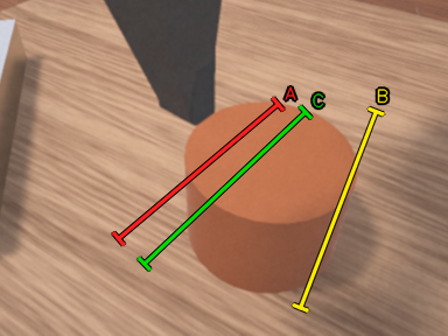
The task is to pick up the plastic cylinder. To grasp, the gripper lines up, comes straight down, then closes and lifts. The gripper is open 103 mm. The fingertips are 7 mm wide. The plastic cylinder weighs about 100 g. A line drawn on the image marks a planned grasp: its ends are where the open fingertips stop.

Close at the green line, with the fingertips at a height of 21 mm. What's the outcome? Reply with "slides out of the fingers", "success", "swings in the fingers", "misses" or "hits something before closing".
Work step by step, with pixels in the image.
Open fingertips: [144, 263] and [305, 112]
Way in: clear.
The fingers overlap it by 19 mm from their tips.
Width at the pads: 57 mm
Once gripped, the pads press on it about 20° from head-on.
Weight: about 100 g
Center of mass: [265, 190], 12 mm horizontally from the middle of where it's gripped
The pads can hold that.
Answer: success
